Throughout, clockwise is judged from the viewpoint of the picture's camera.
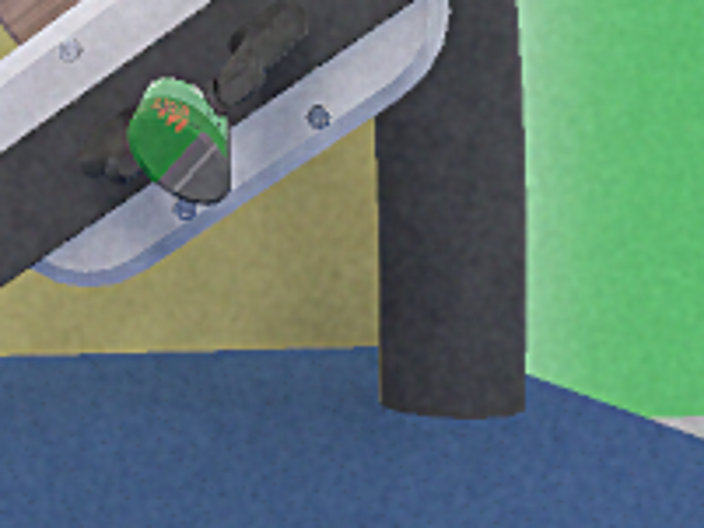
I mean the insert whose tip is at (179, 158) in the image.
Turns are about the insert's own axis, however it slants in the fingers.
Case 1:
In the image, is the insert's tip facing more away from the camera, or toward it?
Toward
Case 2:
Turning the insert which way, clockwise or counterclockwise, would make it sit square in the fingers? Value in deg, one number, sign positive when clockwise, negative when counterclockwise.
+13
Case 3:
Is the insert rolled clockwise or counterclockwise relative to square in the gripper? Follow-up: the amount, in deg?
13 degrees counterclockwise
